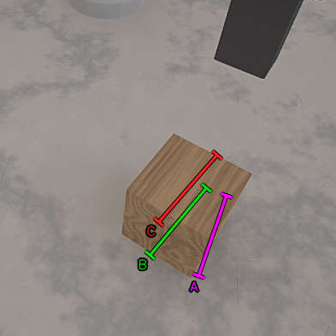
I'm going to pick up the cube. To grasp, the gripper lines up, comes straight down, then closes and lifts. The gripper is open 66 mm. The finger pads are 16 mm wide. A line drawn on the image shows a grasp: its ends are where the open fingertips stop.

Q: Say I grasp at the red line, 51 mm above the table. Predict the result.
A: It's held firmly, and lifts cleanly.
